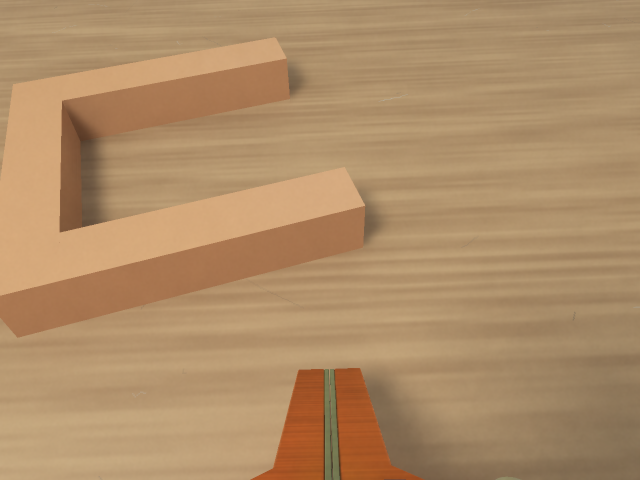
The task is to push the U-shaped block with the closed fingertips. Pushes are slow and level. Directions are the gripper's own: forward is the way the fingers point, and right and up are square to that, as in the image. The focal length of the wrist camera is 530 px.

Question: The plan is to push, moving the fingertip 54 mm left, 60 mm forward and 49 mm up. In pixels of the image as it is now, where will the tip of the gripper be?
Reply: (143, 169)

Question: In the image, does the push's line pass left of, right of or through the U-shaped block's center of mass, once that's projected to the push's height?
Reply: Through it

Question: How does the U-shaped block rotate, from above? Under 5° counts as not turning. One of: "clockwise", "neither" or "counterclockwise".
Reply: neither
